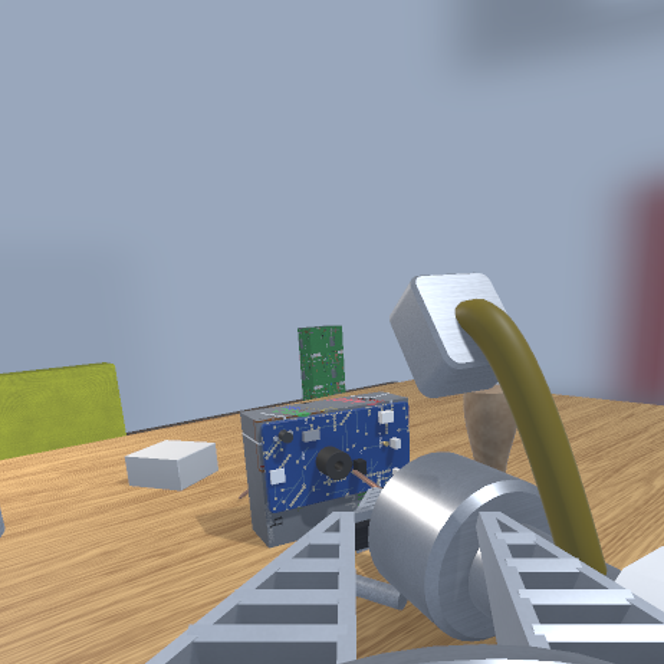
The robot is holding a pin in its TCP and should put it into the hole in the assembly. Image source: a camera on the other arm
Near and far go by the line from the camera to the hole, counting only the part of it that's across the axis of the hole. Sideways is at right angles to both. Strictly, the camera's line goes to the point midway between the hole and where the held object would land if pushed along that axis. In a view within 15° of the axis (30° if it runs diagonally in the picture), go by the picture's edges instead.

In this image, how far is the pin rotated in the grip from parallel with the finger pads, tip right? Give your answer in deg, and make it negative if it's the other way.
-2

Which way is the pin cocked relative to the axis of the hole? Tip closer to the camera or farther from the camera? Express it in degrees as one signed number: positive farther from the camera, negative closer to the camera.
-3

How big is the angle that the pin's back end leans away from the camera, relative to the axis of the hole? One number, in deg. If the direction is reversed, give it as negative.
3

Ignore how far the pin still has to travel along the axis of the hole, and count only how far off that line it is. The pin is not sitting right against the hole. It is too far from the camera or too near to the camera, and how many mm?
Too far from the camera, by 6 mm.

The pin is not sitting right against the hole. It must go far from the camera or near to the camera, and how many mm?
Near to the camera, by 6 mm.

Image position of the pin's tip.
(352, 469)

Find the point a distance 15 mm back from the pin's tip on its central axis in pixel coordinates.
(363, 478)

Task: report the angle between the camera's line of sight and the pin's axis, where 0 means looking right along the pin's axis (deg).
36

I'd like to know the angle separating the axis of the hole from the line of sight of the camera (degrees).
31

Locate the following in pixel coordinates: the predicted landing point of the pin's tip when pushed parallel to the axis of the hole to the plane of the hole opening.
(347, 467)

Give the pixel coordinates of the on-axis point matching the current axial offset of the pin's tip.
(343, 468)
